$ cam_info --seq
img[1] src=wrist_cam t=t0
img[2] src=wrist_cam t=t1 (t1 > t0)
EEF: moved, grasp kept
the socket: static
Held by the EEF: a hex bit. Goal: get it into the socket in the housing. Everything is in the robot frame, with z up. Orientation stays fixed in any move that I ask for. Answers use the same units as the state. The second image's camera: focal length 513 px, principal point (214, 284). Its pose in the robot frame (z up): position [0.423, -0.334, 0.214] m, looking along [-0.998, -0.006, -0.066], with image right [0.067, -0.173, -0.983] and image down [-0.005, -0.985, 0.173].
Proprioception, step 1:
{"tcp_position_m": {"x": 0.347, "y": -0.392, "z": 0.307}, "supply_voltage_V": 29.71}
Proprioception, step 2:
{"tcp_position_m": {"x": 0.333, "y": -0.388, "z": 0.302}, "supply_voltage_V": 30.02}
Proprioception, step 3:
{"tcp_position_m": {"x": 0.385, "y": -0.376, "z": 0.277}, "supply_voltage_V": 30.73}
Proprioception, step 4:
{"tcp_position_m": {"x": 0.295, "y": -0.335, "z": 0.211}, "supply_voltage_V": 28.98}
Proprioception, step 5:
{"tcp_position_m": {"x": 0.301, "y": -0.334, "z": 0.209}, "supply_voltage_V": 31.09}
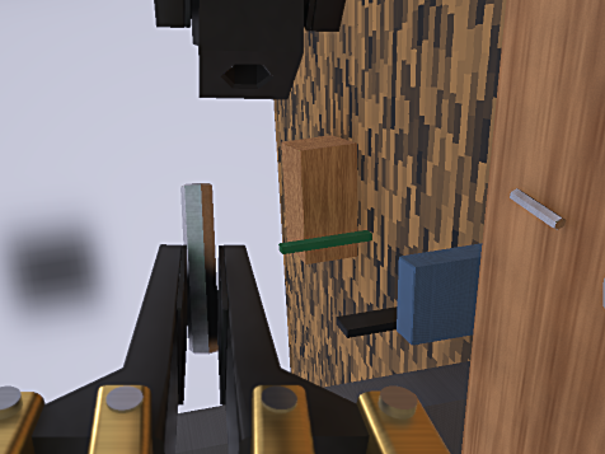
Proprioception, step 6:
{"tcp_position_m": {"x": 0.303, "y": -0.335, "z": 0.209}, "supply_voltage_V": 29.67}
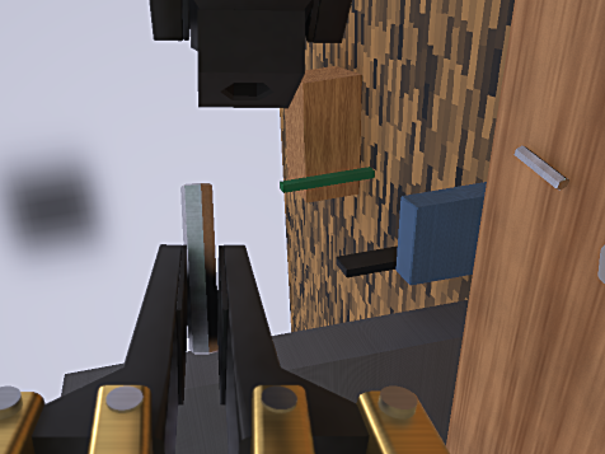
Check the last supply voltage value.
29.67 V
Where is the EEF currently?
{"x": 0.303, "y": -0.335, "z": 0.209}
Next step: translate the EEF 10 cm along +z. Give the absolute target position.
{"x": 0.303, "y": -0.335, "z": 0.309}
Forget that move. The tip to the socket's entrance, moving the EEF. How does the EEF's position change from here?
{"x": 0.028, "y": 0.009, "z": -0.010}
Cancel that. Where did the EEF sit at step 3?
{"x": 0.385, "y": -0.376, "z": 0.277}
